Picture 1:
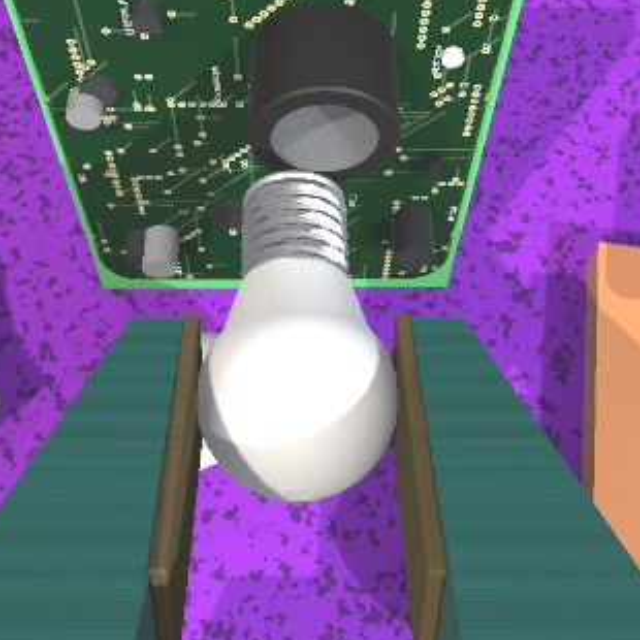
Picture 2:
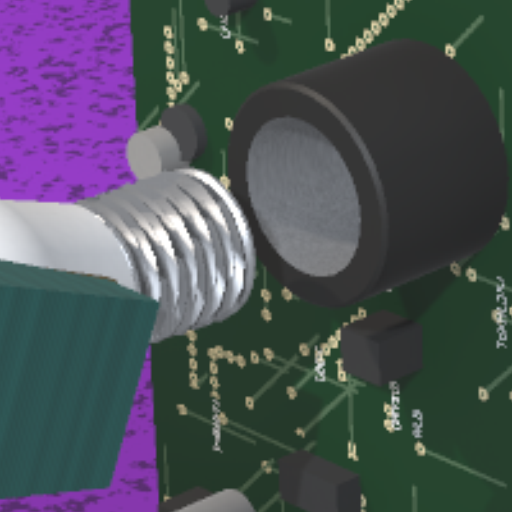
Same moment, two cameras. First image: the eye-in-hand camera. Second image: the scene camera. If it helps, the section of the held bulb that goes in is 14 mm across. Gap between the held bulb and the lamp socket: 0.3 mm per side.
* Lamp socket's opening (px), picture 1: (324, 139)
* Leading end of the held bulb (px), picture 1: (294, 200)
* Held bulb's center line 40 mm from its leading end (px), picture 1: (298, 486)
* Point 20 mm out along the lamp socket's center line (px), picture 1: (327, 267)
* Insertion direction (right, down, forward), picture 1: [-0.01, -0.87, 0.49]
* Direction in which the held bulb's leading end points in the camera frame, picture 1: [-0.02, -0.85, 0.53]
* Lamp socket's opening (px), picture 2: (302, 197)
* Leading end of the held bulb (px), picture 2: (206, 241)
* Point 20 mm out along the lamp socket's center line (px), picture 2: (127, 264)
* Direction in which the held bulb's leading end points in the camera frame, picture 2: [0.77, -0.23, 0.60]
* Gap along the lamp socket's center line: 7.8 mm
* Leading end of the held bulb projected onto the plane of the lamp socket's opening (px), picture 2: (272, 216)
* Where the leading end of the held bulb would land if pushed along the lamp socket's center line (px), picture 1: (293, 153)

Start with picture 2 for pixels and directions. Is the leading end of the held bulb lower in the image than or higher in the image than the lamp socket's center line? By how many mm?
Lower, 0.6 mm

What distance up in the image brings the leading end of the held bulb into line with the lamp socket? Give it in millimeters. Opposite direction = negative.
0.6

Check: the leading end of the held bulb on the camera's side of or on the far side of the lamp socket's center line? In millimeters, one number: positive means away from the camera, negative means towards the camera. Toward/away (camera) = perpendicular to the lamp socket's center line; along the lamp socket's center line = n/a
5.1

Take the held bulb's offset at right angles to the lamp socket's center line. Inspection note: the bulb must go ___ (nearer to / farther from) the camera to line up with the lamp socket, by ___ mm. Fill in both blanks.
Nearer to, 5.1 mm
